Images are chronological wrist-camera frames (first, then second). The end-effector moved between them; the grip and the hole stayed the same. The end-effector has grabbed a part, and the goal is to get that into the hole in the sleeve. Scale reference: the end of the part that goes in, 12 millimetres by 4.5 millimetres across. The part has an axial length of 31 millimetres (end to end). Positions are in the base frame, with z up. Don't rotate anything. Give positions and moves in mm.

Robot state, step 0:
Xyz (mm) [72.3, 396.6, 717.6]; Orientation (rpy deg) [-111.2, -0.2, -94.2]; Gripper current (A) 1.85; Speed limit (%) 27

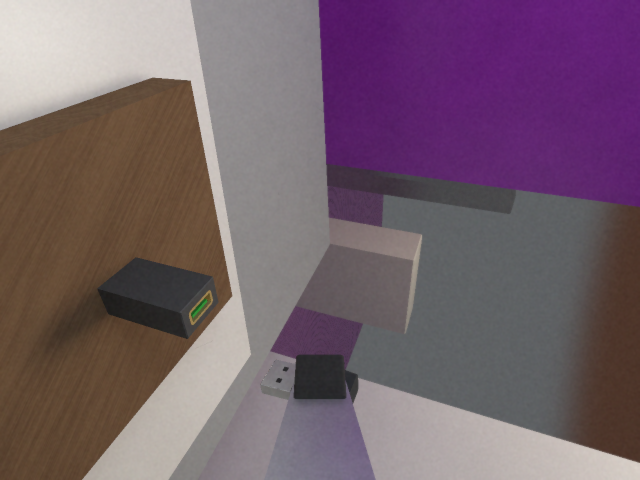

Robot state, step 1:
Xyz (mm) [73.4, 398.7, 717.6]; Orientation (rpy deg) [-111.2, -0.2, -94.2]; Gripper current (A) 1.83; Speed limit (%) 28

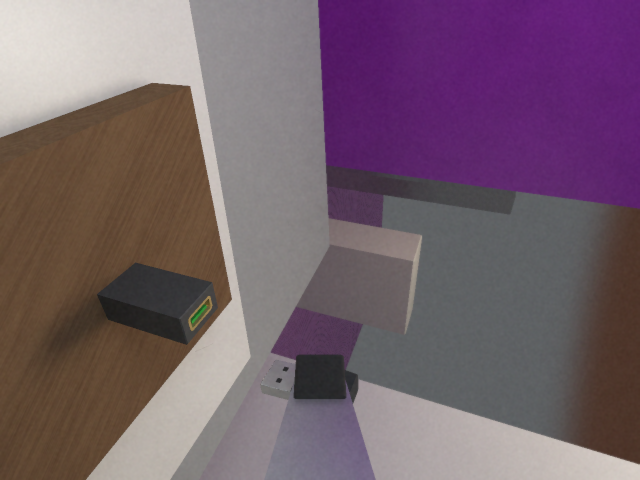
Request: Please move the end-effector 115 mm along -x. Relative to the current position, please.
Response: [-115.0, 0.0, 0.0]

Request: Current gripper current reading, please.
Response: 1.83 A
